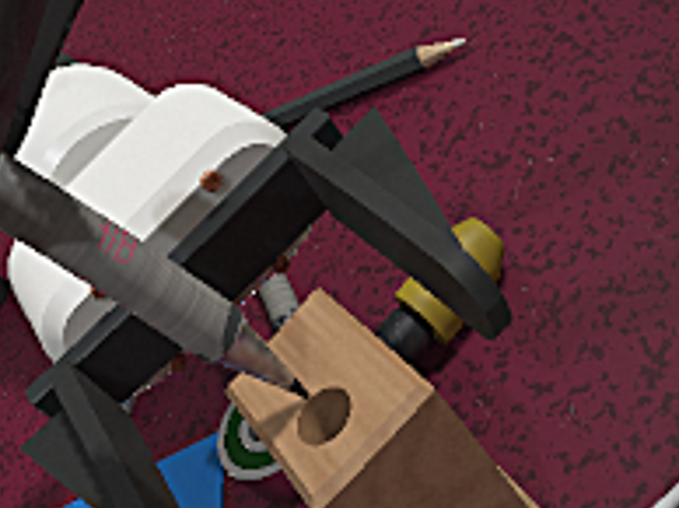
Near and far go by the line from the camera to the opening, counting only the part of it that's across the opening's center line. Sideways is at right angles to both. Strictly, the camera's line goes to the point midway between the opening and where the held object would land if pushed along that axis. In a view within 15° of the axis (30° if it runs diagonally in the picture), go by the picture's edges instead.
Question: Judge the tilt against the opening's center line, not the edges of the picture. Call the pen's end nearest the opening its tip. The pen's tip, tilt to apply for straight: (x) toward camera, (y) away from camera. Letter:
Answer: y

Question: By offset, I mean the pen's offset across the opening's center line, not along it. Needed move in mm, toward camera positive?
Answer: 6.0 mm

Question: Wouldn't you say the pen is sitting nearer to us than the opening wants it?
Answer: No
